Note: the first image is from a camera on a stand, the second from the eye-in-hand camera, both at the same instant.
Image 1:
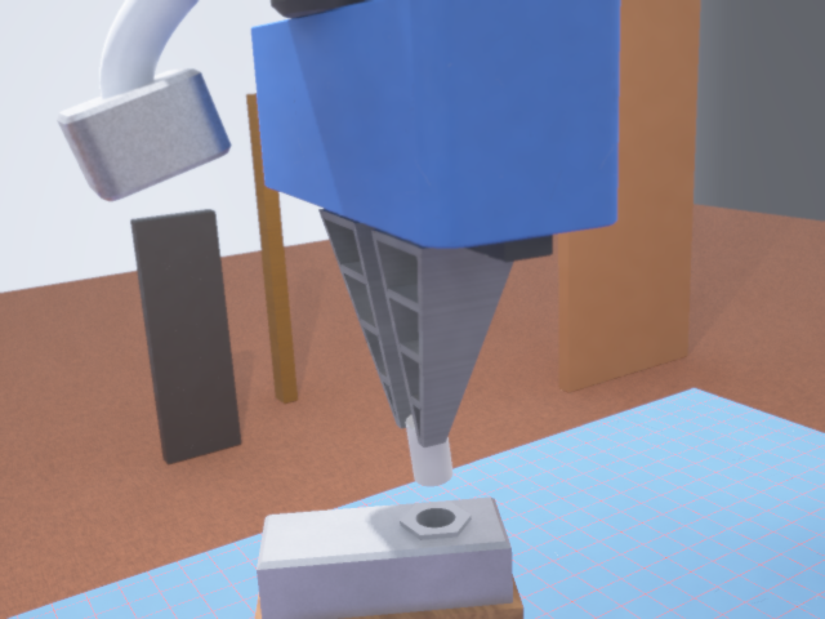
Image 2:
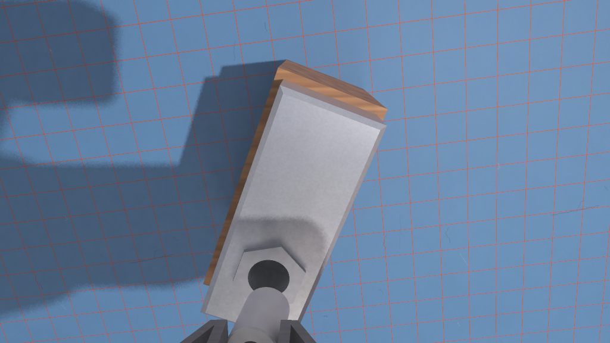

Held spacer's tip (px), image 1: (433, 475)
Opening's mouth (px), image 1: (435, 517)
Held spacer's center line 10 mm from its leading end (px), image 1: (429, 449)
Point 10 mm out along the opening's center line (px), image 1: (434, 490)
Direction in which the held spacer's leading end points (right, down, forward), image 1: [0.13, 0.91, 0.39]
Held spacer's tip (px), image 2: (267, 308)
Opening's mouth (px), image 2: (268, 278)
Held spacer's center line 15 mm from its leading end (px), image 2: (256, 337)
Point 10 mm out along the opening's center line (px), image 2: (265, 296)
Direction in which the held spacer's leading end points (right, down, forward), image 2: [0.09, -0.17, 0.98]
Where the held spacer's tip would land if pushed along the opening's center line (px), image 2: (271, 279)
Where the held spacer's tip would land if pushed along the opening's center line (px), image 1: (435, 516)
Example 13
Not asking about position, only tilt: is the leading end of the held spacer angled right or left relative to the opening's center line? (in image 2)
Right
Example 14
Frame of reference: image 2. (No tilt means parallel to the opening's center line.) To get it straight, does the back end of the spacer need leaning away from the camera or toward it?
Away from the camera
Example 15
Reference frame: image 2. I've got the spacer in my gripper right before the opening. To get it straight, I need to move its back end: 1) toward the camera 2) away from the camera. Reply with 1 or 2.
2
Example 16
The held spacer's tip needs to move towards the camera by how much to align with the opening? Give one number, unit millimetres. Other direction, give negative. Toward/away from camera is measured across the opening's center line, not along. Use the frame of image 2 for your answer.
0
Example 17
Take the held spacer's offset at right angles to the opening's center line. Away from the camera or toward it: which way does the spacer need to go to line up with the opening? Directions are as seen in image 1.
toward
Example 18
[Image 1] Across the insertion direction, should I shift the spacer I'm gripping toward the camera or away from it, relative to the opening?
I should shift it toward the camera.
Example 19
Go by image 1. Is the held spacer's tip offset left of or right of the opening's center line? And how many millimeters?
0 mm
